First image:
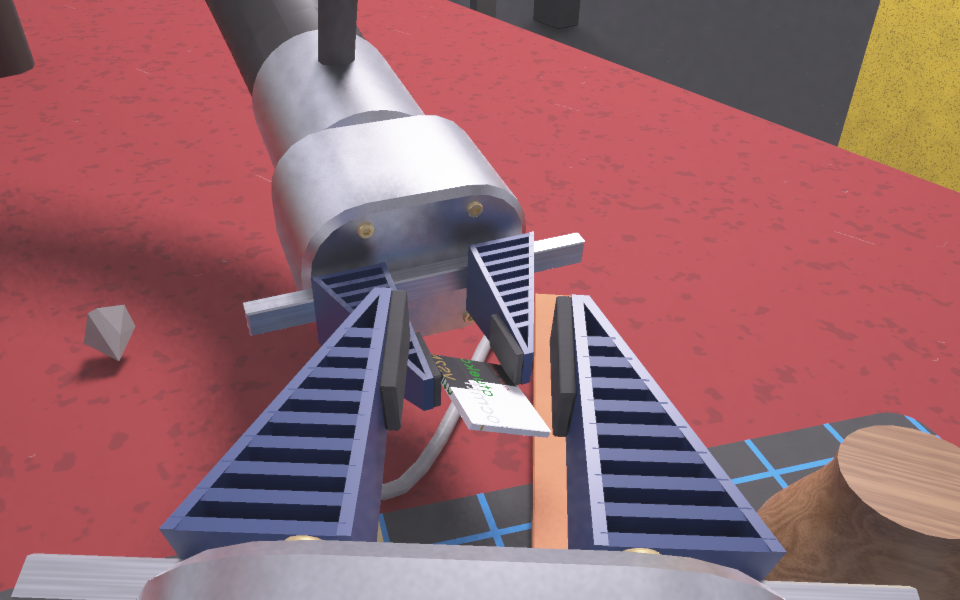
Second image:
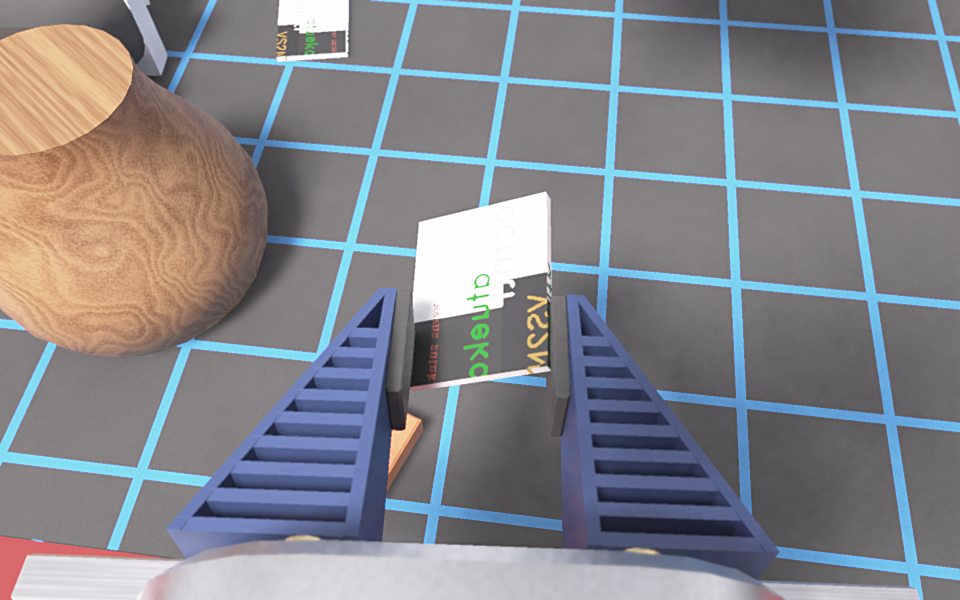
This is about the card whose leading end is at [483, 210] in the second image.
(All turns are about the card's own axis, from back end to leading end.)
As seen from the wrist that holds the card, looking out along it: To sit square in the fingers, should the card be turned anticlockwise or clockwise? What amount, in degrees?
clockwise, 25 deg

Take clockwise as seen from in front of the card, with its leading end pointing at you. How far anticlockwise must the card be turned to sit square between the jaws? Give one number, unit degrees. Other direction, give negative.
+25

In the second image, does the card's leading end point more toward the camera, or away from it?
away
